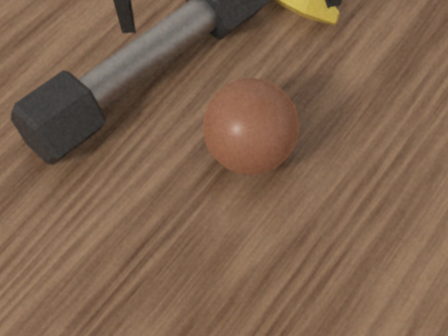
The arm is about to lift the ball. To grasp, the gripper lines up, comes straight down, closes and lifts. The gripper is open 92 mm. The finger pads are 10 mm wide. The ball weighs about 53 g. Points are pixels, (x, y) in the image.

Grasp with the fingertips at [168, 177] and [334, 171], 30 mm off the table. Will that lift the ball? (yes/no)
no
